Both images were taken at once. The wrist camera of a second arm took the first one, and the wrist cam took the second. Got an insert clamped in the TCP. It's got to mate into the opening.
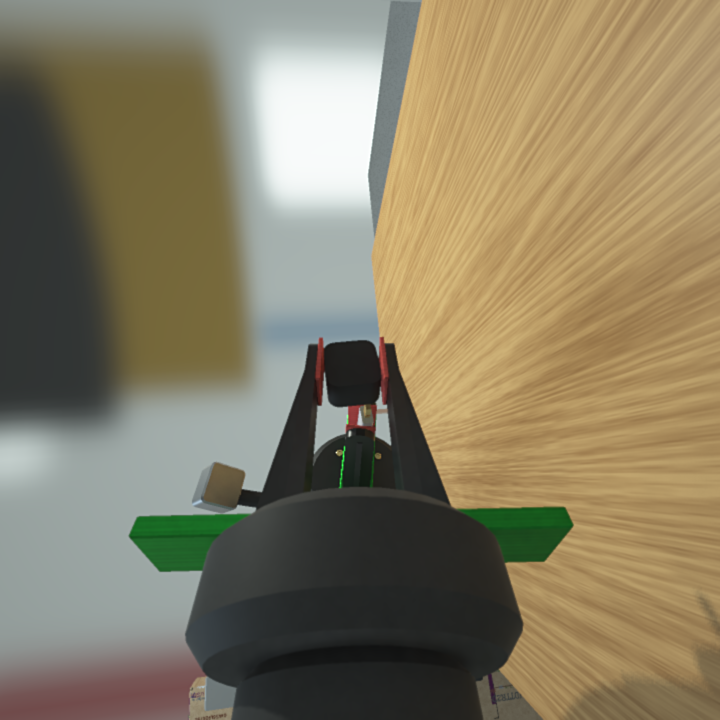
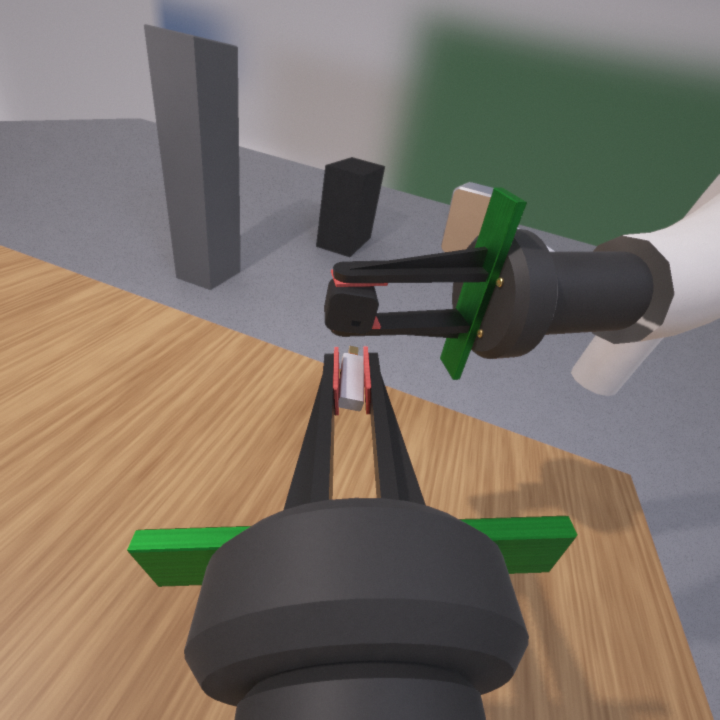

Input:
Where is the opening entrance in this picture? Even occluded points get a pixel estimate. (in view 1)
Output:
(363, 388)

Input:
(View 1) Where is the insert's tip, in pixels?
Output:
(368, 405)

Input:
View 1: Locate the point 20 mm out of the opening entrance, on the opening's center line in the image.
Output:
(362, 412)

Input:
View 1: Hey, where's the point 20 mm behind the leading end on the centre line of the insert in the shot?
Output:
(365, 423)

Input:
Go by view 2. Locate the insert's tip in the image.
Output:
(353, 348)

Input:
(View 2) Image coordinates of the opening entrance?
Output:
(355, 323)

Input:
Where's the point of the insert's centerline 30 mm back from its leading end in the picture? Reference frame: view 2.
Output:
(351, 388)

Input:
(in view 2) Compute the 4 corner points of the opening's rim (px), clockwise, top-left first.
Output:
(351, 320), (361, 321), (359, 326), (350, 325)

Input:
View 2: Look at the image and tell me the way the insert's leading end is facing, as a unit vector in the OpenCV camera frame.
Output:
[0.02, -0.60, 0.80]

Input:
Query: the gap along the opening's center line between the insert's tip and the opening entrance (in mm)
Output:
17.5 mm

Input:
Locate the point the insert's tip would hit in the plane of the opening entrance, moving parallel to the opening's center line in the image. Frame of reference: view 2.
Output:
(350, 328)

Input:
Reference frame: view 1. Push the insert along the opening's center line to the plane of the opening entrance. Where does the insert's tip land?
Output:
(369, 384)

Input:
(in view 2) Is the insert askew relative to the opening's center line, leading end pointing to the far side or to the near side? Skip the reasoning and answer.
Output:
far side

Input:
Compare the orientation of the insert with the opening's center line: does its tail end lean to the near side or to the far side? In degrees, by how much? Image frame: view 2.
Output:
near side, 3°

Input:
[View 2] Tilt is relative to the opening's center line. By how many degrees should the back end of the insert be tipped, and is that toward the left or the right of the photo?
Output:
6°, toward the right.

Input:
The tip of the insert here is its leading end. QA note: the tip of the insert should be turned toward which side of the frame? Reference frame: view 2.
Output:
Left

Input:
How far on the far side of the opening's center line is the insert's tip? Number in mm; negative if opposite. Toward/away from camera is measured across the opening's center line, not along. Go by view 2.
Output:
2.5

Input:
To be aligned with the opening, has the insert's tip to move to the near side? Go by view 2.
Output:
yes

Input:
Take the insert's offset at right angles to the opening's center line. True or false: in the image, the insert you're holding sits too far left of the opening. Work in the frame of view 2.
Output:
True

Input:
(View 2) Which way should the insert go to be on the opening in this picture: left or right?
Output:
right

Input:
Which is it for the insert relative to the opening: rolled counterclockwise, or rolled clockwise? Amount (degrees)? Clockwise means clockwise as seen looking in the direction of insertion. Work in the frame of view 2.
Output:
Can't tell exactly from this view: somewhere between 6° clockwise and 23° counterclockwise. A closer look or another angle would help.

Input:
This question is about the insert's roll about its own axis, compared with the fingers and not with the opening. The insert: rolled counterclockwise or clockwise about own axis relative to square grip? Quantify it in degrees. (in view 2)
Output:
Hard to tell from this view: somewhere between 30° clockwise and 1° clockwise. A closer look or another angle would help.

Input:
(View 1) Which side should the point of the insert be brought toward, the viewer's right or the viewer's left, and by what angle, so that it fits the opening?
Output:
The viewer's left, 3°
